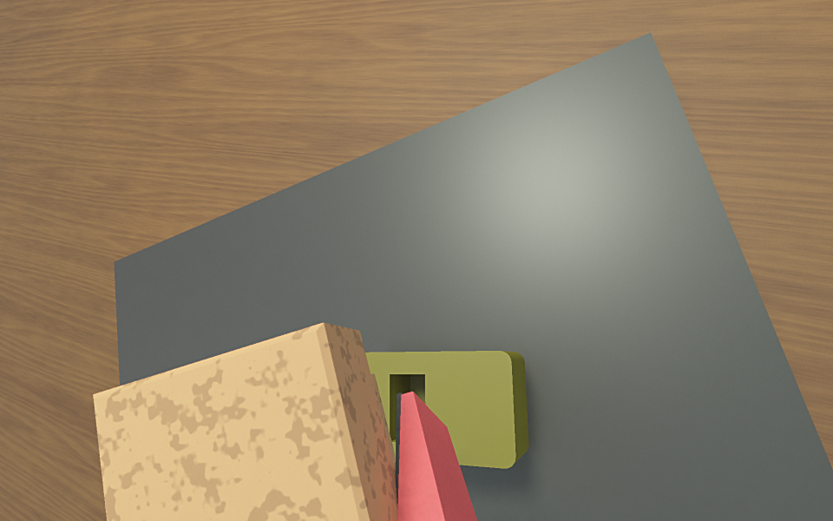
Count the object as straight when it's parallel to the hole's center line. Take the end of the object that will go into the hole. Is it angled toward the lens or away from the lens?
Away from the lens
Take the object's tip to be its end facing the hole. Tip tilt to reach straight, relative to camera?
12° toward the camera.
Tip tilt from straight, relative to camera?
12° away from the camera.
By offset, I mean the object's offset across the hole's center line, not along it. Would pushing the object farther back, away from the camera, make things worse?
No
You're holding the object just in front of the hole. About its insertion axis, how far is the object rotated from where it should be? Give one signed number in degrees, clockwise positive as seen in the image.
-16°
